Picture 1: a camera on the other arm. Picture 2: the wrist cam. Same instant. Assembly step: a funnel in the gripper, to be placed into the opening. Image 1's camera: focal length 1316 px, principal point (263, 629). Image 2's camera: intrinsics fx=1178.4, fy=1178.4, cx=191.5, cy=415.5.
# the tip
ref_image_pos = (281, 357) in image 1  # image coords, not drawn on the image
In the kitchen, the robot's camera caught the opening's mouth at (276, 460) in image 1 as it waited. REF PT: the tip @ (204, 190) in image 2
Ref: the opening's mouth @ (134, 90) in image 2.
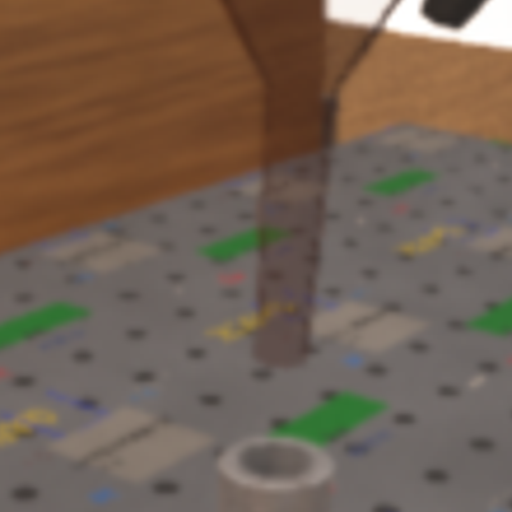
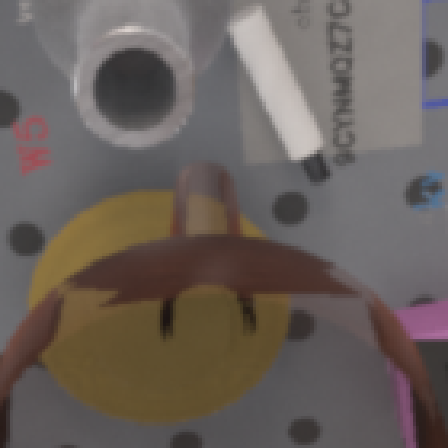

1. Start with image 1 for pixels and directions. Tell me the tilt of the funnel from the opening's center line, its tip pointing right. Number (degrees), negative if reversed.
-1.8

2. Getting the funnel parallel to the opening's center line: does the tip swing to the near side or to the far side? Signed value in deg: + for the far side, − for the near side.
-2.7

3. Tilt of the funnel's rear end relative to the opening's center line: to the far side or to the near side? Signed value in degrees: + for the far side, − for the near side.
-2.7

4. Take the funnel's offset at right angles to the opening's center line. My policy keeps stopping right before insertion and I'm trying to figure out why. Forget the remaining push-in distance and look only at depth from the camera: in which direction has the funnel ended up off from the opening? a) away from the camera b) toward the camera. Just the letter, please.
a
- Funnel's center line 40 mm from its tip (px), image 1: (301, 86)
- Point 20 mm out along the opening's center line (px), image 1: (281, 332)
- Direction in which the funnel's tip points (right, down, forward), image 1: [-0.06, 0.80, 0.59]
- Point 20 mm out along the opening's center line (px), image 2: (136, 137)
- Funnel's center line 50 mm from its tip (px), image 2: (208, 366)
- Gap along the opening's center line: 10.7 mm
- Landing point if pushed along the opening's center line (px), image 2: (200, 163)
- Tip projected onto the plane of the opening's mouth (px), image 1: (278, 420)
